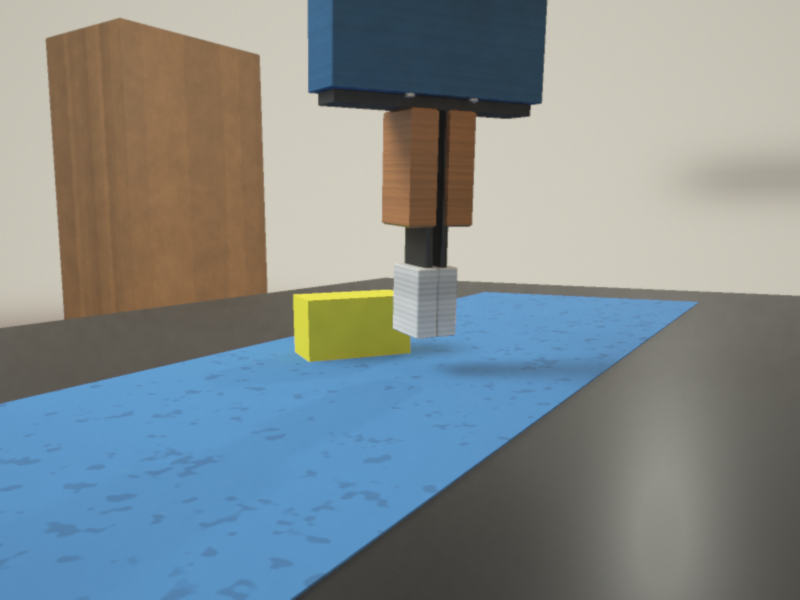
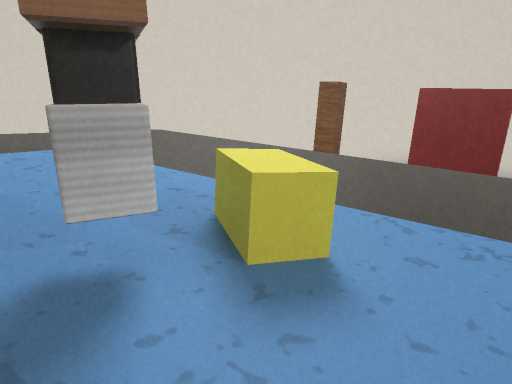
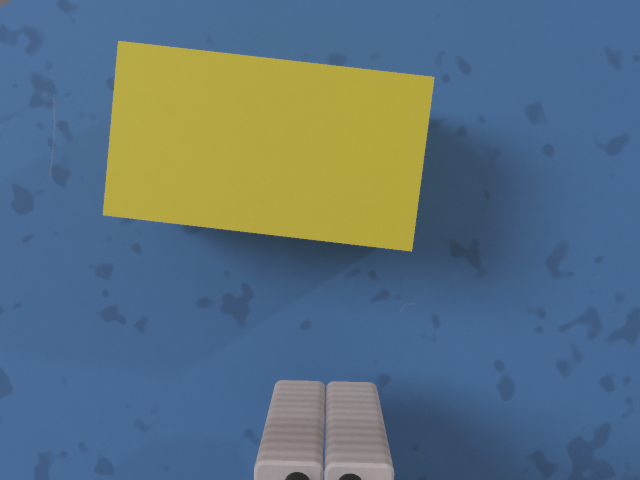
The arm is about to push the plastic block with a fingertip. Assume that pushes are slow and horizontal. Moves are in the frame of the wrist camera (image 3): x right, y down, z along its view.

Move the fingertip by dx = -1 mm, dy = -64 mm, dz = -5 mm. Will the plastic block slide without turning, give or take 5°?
No

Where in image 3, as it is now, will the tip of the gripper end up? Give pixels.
(318, 144)

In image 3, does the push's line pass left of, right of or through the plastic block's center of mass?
Right of it
